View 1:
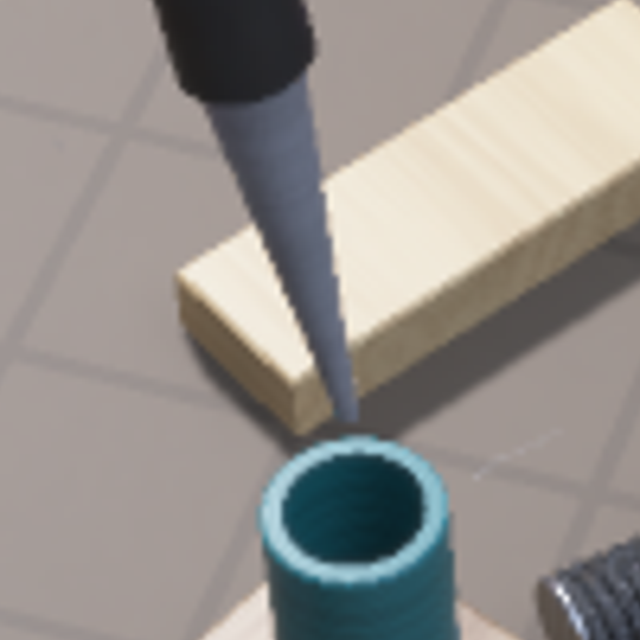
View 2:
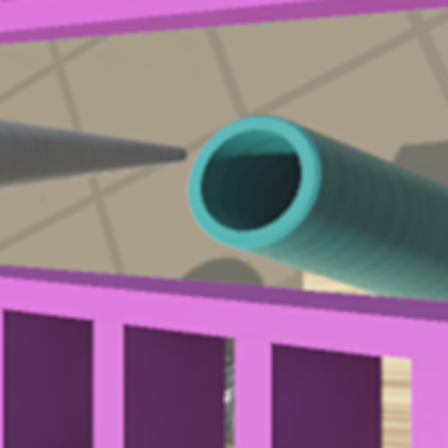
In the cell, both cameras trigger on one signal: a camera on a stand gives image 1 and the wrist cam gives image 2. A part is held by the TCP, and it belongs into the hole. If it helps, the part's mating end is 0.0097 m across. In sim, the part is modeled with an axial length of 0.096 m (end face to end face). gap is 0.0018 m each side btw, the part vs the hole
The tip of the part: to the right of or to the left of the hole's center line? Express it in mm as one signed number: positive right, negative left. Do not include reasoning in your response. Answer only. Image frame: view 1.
+0.4
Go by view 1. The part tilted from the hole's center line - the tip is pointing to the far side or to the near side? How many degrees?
Near side, 11.4°
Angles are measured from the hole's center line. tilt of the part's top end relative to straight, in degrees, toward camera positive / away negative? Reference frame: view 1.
-11.4°
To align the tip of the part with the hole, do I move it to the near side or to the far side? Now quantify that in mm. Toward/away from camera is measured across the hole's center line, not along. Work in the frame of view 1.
Near side, 0.1 mm
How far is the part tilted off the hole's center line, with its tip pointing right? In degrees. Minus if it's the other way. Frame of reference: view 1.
+7.9
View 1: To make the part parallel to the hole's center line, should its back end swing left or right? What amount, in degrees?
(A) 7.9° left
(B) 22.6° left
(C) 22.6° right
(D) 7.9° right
D
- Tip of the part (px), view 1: (348, 415)
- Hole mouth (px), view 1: (354, 509)
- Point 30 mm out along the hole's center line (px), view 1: (331, 292)
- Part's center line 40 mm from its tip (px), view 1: (246, 60)
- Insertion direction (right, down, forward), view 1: [0.00, 0.68, 0.73]
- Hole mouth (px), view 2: (249, 180)
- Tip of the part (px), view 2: (180, 154)
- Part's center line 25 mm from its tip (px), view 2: (32, 154)
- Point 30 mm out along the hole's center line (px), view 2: (88, 120)
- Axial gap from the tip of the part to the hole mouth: 13.1 mm
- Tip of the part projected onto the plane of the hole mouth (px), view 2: (247, 179)
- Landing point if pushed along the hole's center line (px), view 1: (357, 507)
